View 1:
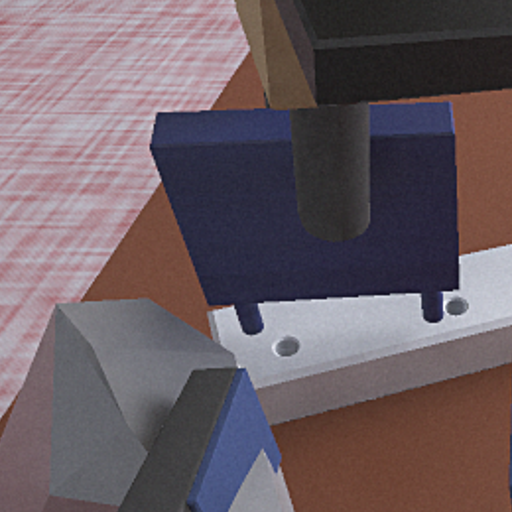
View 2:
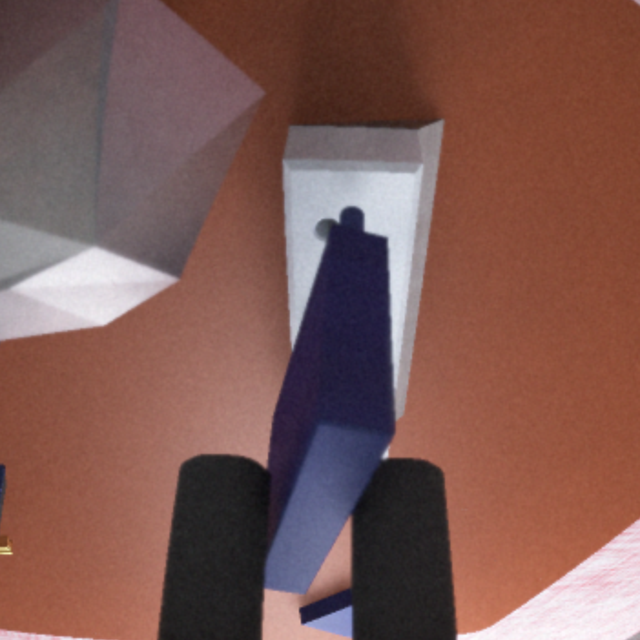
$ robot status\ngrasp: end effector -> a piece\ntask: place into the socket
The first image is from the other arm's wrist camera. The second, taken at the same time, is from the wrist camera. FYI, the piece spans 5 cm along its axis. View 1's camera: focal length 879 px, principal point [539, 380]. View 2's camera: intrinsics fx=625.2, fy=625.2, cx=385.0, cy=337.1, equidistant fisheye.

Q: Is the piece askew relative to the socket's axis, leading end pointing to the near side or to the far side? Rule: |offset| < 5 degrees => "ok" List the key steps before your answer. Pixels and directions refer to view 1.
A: If it were straight, the piece would be seen about 43° from end-on
It's seen about 41° from end-on
Its tail end leans 43 - 41 = 2° to the near side, so its leading end points to the far side
=> ok

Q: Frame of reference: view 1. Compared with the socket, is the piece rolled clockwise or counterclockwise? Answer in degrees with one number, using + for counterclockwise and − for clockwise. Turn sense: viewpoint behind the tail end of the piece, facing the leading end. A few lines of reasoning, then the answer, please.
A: Across its leading end, its midline runs from [242, 329] to [443, 316]
Matched to the socket, that would run from [244, 348] to [438, 299]
So it's rolled about 14° clockwise
=> -14

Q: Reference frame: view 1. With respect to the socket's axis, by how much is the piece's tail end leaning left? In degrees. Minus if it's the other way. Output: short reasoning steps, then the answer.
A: Leading end at [344, 323]
20 mm back along its center line: [331, 254]
If it were straight, that would be at [333, 252]
The difference has a component of 2.4 px left
At about 5.4 px/mm, that's 2.4 / 5.4 = 0.4 mm
Its tail end leans asin(0.4 / 20) = 1° that way, so its leading end points right
=> 1

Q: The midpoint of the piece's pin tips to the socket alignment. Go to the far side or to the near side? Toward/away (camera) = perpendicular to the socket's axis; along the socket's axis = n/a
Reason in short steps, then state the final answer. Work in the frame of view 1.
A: View 1: leading end at [344, 323], socket at [373, 325]
View 2: leading end at [325, 292], socket at [327, 304]
Let g be the gap along the axis, d the offset away from view 1's camera, and s the offset to the right in view 1
s ≈ -5.8 mm
In view 1 it looks 1.2 mm out along the axis: 0.67 g + 0.74 d + 0.02 s = 1.2
In view 2 it looks -0.5 mm across the axis (right is positive): 0.99 d - 0.12 s = -0.5
Solving: g = 3.3 mm, d = -1.2 mm
=> Far side

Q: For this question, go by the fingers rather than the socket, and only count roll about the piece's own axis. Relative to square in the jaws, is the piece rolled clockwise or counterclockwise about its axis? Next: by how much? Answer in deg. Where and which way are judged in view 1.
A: Clockwise, 14 degrees

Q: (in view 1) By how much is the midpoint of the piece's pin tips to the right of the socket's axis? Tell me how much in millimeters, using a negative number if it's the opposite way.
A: -5.8

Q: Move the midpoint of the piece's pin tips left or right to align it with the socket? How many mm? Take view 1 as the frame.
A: Right, 5.8 mm

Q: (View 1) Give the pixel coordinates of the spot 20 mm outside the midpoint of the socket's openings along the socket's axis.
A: [365, 256]

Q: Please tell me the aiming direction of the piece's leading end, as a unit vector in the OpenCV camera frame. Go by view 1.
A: [-0.05, 0.60, 0.80]

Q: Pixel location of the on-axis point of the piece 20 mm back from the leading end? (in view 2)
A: [319, 370]

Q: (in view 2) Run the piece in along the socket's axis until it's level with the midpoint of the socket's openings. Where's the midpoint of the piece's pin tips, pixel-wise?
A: [326, 281]

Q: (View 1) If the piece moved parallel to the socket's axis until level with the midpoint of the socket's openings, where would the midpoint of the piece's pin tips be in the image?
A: [346, 333]
